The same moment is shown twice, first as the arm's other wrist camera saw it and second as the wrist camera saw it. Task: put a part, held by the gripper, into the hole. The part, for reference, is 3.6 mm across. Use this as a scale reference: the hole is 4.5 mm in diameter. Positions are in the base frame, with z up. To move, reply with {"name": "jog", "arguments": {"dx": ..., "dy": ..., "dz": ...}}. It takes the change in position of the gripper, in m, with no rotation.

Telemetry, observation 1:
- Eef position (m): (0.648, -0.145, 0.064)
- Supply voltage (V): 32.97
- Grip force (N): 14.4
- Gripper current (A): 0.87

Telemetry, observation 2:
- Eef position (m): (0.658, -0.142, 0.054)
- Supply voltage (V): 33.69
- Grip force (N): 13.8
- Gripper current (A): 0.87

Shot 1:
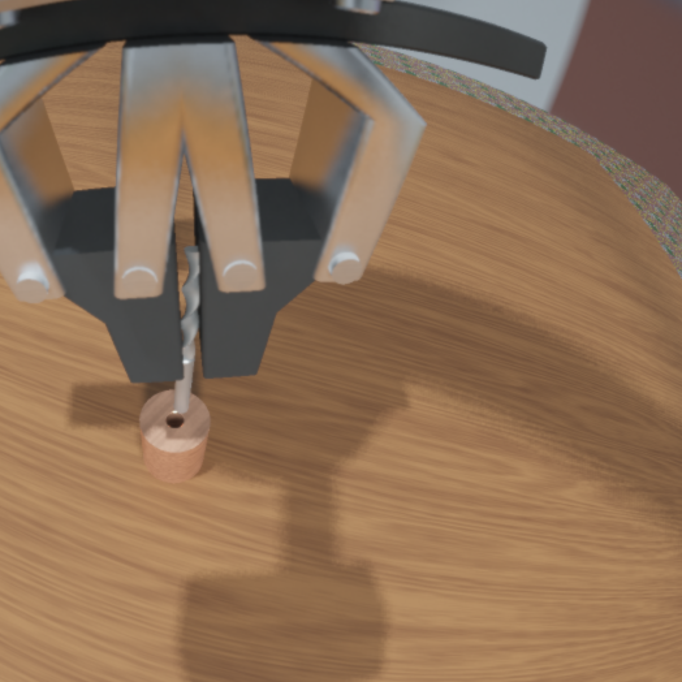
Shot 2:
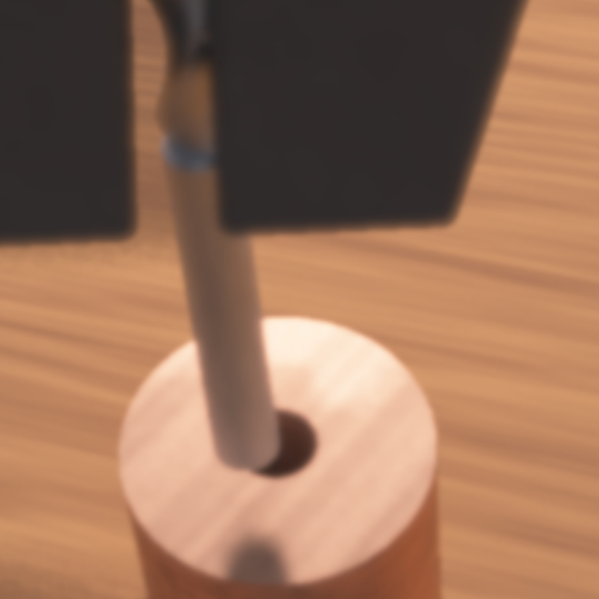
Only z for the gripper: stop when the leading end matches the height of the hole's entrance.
{"name": "jog", "arguments": {"dx": 0.000, "dy": 0.000, "dz": -0.003}}

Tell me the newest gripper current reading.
0.87 A

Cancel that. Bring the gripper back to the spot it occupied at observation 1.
{"name": "jog", "arguments": {"dx": -0.010, "dy": -0.003, "dz": 0.010}}

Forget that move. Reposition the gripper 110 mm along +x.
{"name": "jog", "arguments": {"dx": 0.110, "dy": 0.000, "dz": 0.000}}
